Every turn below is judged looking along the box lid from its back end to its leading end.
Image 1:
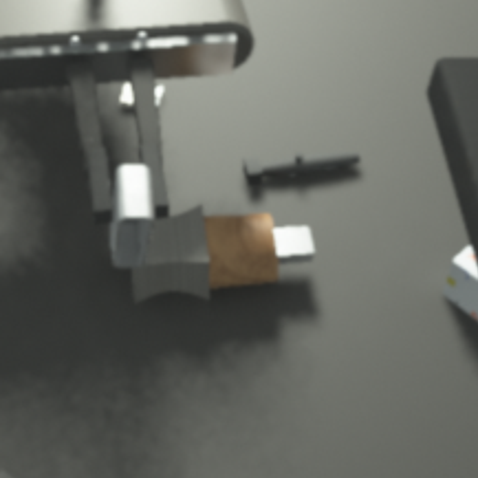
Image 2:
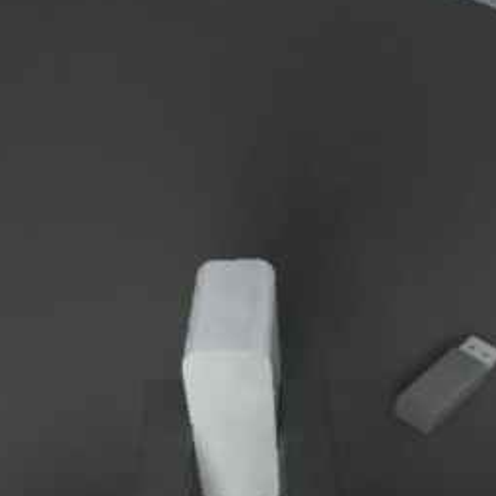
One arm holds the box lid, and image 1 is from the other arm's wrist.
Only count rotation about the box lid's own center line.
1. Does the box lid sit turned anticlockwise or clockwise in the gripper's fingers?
Anticlockwise

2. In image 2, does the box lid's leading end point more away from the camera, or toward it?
Away

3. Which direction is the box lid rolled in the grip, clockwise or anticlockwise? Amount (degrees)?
5 deg anticlockwise
